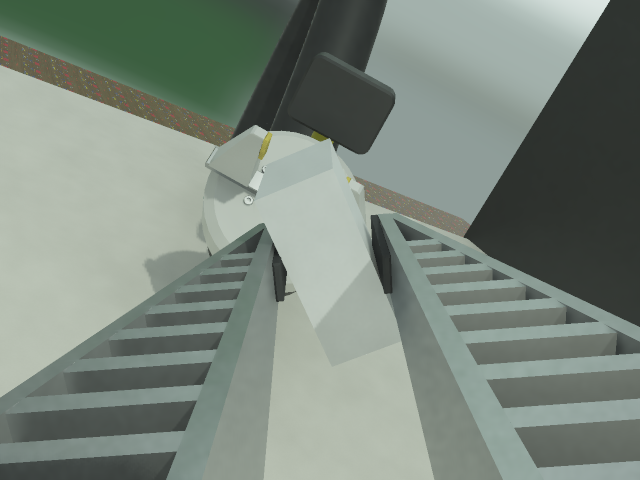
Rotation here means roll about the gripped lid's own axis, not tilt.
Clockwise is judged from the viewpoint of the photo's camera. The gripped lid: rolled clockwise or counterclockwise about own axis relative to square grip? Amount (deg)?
18 degrees counterclockwise
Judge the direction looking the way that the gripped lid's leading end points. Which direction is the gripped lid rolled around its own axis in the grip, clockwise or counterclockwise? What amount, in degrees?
18 degrees counterclockwise
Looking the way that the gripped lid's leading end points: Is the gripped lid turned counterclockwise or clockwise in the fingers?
Counterclockwise
